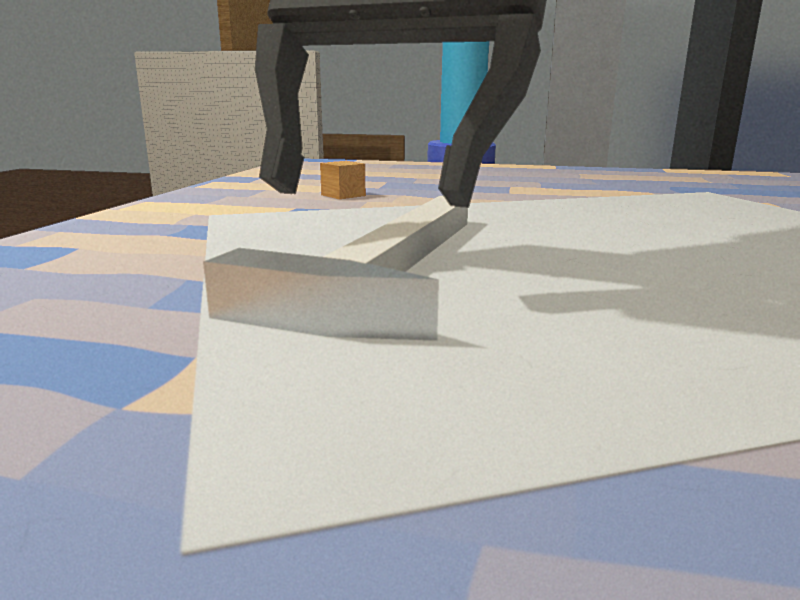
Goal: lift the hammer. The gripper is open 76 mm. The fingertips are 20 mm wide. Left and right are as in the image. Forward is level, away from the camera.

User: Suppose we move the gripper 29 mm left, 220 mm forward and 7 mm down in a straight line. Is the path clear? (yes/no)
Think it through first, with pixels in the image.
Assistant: Path of the gripper's tip: (360, 192) to (341, 155)
Height above the table: 43 mm to 36 mm
Nothing is in the way.
Answer: yes
